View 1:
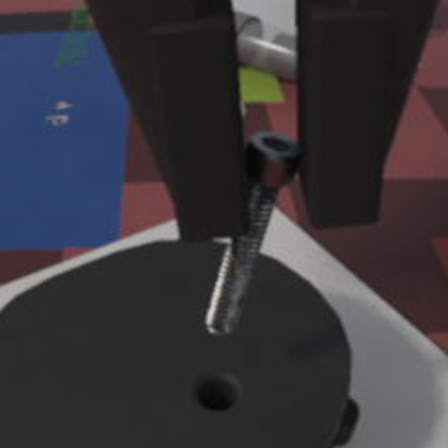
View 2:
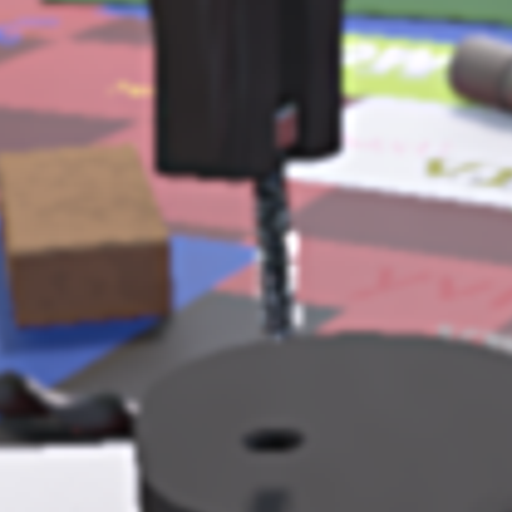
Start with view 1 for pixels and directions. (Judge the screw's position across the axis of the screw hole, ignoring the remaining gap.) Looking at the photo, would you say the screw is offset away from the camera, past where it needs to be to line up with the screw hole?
Yes
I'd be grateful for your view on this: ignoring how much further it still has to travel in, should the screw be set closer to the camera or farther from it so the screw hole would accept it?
closer
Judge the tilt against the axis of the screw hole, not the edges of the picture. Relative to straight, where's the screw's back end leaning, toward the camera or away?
It's leaning away from the camera.
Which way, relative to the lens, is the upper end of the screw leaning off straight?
Away from the lens
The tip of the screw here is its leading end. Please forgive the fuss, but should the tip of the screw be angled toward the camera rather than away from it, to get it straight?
No
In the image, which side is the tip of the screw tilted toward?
Left
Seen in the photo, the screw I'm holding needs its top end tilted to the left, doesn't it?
Yes
